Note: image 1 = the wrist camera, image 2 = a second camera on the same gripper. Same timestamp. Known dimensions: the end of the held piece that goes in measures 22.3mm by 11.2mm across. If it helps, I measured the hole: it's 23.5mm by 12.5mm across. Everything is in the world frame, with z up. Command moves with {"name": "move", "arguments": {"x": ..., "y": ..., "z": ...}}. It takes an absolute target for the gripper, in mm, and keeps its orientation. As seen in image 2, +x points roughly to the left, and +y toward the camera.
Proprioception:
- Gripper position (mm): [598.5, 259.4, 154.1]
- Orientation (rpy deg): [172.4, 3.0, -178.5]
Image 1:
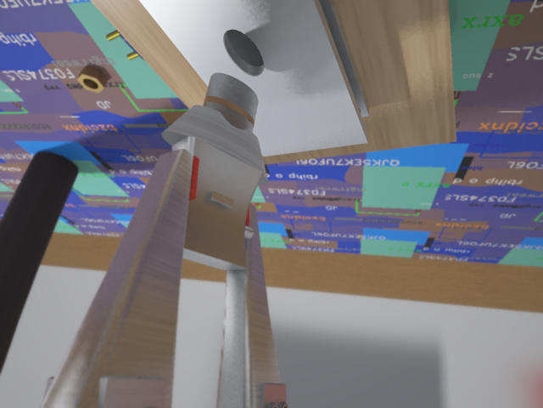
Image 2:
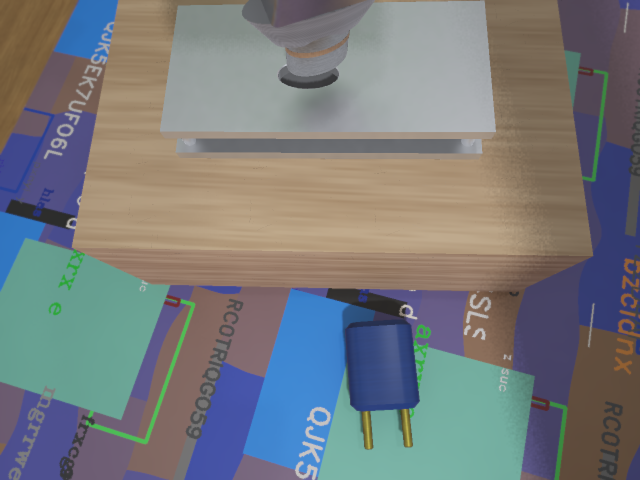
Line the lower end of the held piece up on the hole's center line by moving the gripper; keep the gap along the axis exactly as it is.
{"name": "move", "arguments": {"x": 602.7, "y": 255.6, "z": 154.1}}
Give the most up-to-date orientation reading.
[172.4, 3.0, -178.5]
